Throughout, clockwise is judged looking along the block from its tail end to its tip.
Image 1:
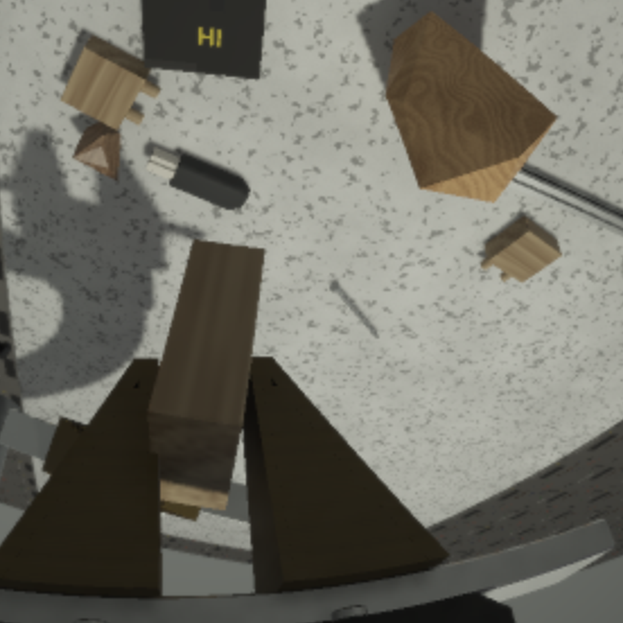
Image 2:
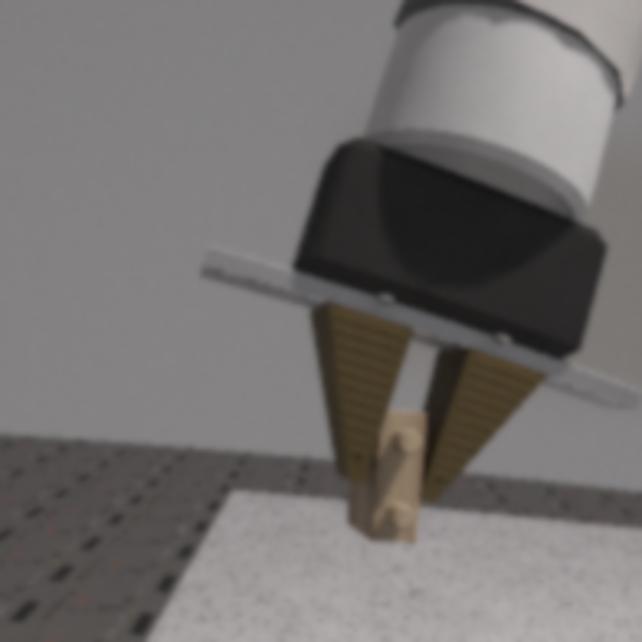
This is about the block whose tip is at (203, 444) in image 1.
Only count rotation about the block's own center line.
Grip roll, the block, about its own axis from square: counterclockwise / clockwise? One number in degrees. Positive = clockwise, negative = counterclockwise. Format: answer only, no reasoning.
11.9

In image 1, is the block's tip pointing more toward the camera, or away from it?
Away

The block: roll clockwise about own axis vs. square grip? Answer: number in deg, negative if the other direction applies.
11.9
